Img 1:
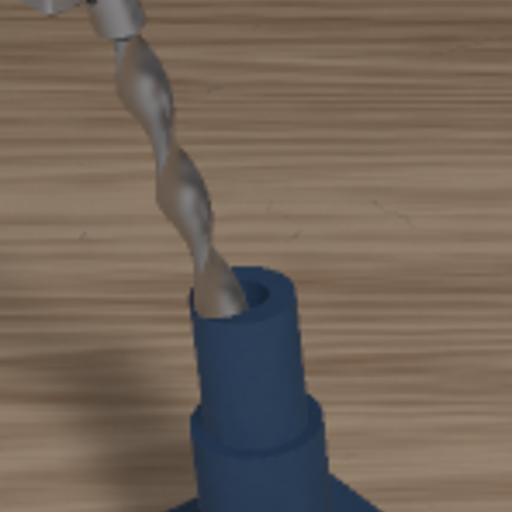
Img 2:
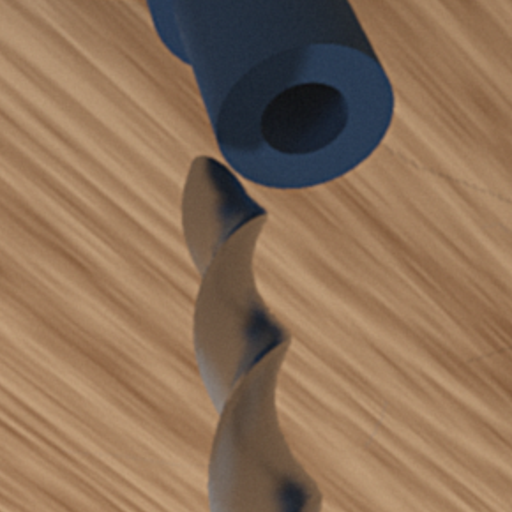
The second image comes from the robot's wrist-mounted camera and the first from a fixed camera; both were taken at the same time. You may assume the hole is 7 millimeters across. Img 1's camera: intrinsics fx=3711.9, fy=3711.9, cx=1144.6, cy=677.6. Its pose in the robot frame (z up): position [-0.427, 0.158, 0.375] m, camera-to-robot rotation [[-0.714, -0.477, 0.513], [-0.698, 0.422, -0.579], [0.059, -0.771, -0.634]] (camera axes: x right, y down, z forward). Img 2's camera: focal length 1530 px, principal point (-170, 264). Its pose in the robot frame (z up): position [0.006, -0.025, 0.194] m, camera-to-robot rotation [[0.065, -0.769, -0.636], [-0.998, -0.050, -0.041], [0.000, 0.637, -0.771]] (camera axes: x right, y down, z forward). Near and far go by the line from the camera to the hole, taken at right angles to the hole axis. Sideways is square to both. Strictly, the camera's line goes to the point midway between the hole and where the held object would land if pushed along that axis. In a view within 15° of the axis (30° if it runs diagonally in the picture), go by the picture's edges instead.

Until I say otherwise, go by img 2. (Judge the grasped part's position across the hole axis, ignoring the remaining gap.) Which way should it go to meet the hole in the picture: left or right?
Right
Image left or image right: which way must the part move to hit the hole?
Image right
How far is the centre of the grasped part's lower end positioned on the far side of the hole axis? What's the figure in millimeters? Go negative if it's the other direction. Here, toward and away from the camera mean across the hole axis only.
1.3
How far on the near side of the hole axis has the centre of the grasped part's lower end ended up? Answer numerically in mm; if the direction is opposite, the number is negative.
-1.3
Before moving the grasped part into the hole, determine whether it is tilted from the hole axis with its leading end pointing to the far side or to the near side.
Far side
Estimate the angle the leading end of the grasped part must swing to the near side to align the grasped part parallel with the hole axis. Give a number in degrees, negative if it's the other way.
10
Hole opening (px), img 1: (242, 294)
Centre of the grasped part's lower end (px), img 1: (223, 311)
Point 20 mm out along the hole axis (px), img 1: (227, 166)
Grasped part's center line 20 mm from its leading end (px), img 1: (178, 184)
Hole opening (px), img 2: (304, 119)
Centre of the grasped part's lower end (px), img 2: (220, 185)
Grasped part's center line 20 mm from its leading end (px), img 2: (240, 323)
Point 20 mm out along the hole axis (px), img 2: (372, 279)
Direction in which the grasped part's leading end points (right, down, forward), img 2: [0.14, -0.53, 0.84]
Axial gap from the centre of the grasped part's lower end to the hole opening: 2.7 mm
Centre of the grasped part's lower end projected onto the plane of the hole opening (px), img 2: (213, 165)
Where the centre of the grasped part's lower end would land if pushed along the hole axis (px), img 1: (225, 327)
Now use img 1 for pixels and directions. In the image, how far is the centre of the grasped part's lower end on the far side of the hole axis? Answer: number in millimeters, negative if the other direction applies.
-7.5
